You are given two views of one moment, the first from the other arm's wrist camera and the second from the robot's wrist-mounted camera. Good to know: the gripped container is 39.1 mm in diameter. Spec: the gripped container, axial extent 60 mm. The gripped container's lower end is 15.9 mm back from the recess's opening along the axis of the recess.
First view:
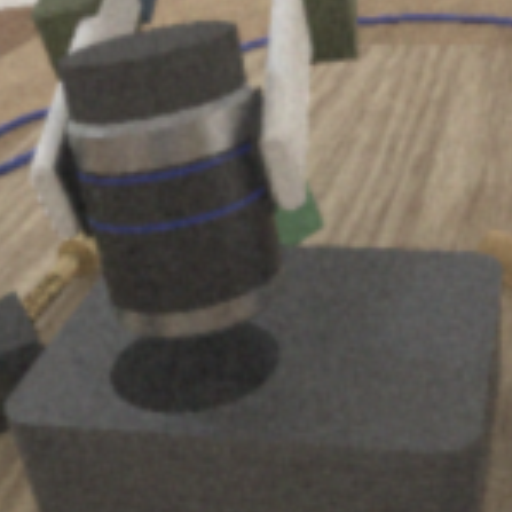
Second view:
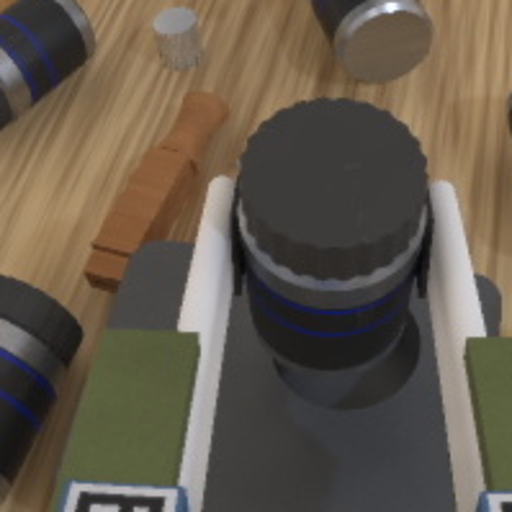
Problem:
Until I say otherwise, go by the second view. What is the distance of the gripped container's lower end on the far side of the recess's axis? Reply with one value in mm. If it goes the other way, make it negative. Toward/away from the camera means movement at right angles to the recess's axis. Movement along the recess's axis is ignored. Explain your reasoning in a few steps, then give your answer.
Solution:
The second view: bottom at [328, 310], recess at [345, 342]
The first view: bottom at [201, 302], recess at [194, 362]
Let g be the gap along the axis, d the offset away from the second view's camera, and s the offset to the right in the second view
s ≈ -3.9 mm
In the second view it looks 8.2 mm out along the axis: 0.5 g + 0.87 d + 0.01 s = 8.2
In the first view it looks 12.8 mm out along the axis: 0.84 g - 0.52 d + 0.1 s = 12.8
Solving: g = 15.9 mm, d = 0.3 mm
Answer: 0.3

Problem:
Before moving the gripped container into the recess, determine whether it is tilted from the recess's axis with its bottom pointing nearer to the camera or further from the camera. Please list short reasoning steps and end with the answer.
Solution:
If it were straight, the gripped container would be seen about 32° from end-on
It's seen about 28° from end-on
Its upper end leans 32 - 28 = 4° nearer to the camera, so its bottom points further from the camera
Answer: Further

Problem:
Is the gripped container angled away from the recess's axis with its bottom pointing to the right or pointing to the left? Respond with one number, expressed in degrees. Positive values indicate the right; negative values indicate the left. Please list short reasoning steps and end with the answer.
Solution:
Bottom at [328, 310]
50 mm back along its center line: [332, 196]
If it were straight, that would be at [316, 181]
The difference has a component of 15.0 px to the right
At about 4.88 px/mm, that's 15.0 / 4.88 = 3.1 mm
Its upper end leans asin(3.1 / 50) = 4° that way, so its bottom points to the left
Answer: -4
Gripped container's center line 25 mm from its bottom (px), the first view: [178, 198]
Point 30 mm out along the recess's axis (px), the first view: [174, 247]
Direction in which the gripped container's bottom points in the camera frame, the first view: [0.13, 0.83, 0.54]
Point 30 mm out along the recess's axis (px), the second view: [341, 279]
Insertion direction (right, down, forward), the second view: [0.05, 0.62, 0.78]
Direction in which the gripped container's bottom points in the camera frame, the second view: [-0.01, 0.56, 0.83]
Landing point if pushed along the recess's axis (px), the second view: [331, 342]
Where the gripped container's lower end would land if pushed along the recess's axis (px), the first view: [211, 361]
